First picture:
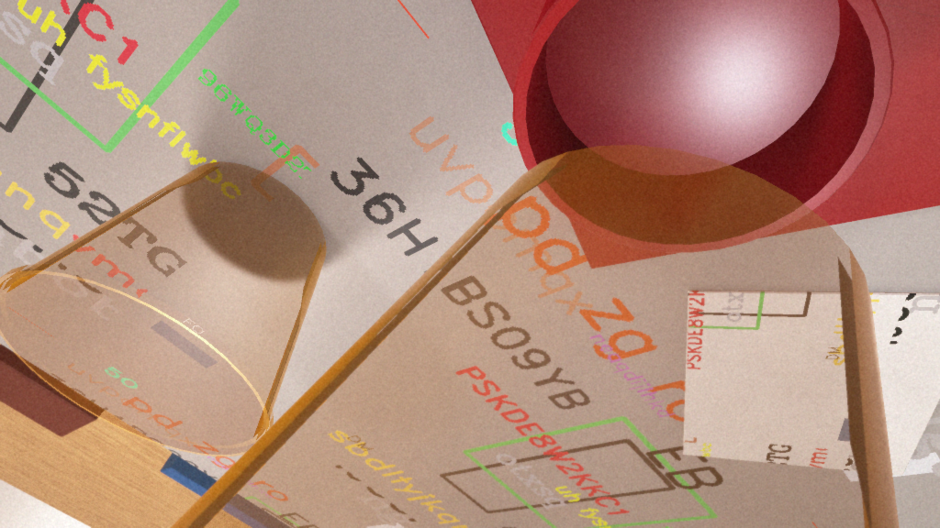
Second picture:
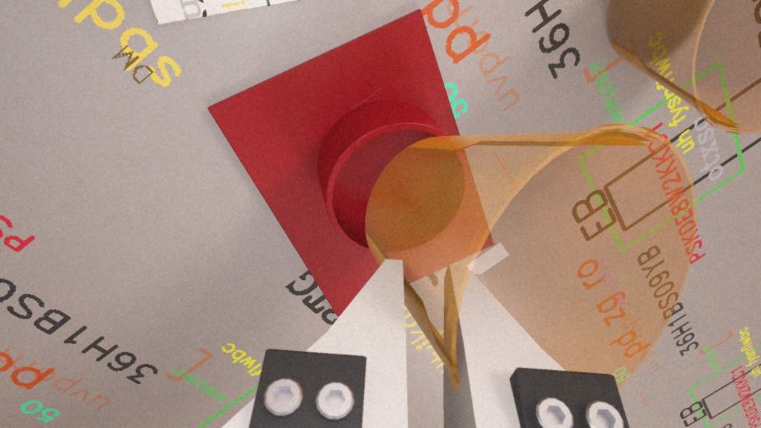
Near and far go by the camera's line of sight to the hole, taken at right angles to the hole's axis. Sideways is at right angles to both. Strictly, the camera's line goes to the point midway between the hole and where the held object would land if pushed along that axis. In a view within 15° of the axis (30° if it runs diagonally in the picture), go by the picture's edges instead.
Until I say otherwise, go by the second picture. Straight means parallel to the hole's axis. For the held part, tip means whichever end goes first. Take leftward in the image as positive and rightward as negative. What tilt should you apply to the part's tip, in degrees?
-18°
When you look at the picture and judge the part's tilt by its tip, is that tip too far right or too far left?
The tip is too far left.
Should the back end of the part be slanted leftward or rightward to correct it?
It should be slanted leftward.
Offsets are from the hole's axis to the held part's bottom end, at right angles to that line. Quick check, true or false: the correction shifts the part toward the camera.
False
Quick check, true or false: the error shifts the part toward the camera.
True
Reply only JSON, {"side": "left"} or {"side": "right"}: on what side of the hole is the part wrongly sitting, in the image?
{"side": "right"}
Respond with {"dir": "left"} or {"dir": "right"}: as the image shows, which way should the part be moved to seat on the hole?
{"dir": "left"}
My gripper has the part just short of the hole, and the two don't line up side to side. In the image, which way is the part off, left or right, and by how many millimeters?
Right, 6.8 mm
